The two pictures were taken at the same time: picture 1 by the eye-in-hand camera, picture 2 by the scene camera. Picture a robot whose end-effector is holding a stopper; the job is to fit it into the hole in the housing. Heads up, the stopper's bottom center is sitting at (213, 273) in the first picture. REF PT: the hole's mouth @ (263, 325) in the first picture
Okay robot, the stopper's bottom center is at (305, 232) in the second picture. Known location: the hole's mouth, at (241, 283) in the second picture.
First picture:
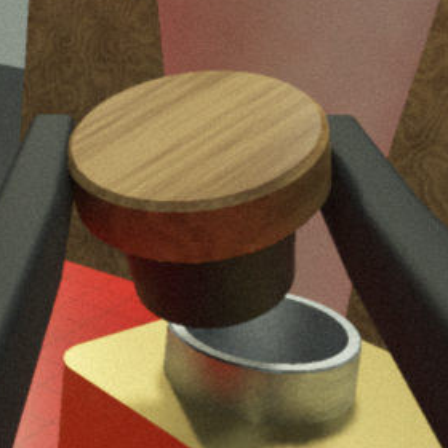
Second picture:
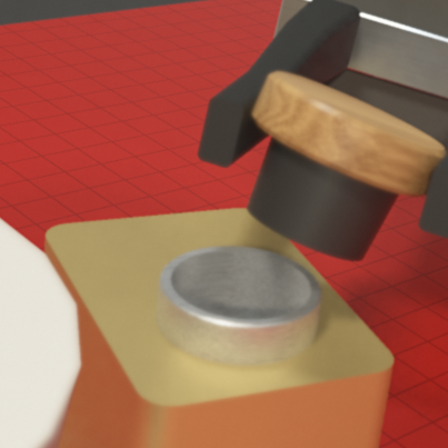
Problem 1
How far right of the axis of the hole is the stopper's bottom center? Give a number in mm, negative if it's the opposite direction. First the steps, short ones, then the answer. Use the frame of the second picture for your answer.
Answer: Bottom at (305, 232), hole at (241, 283)
Gap along the axis ≈ 10.7 mm
Pushed straight in, it lands at (298, 280)
Its miss has a component of 56.4 px right
Scale that way ≈ 5.14 px/mm
Offset = 56.4 / 5.14 = 11.0 mm
Answer: 11.0
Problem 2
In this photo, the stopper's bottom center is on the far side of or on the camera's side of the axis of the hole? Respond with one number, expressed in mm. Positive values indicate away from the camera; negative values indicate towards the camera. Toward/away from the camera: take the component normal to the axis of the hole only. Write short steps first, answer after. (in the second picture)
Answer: The second picture: bottom at (305, 232), hole at (241, 283)
The first picture: bottom at (213, 273), hole at (263, 325)
Let g be the gap along the axis, d the offset away from the second picture's camera, and s the offset to the right in the second picture
s ≈ 11.0 mm
In the second picture it looks 11.1 mm out along the axis: 0.87 g + 0.48 d - 0.01 s = 11.1
In the first picture it looks 6.6 mm out along the axis: 0.92 g - 0.37 d - 0.16 s = 6.6
Solving: g = 10.7 mm, d = 4.0 mm
Answer: 4.0
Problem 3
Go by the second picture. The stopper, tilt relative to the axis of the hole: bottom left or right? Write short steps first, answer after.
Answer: Bottom at (305, 232)
20 mm back along its center line: (347, 138)
If it were straight, that would be at (318, 137)
The difference has a component of 30.1 px right
At about 5.3 px/mm, that's 30.1 / 5.3 = 5.7 mm
Its upper end leans asin(5.7 / 20) = 17° that way, so its bottom points left
Answer: left
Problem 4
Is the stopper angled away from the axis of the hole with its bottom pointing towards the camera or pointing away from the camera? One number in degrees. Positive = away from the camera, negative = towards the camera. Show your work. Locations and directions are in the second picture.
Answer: If it were straight, the stopper would be seen about 64° from end-on
It's seen about 78° from end-on
Its upper end leans 78 - 64 = 14° away from the camera, so its bottom points towards the camera
Answer: -14
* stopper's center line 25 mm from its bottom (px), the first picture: (195, 134)
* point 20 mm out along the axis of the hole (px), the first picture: (277, 207)
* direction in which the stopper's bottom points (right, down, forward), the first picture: [0.15, 0.88, 0.46]
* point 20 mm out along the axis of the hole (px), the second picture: (252, 190)
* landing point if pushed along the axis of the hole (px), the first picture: (207, 337)
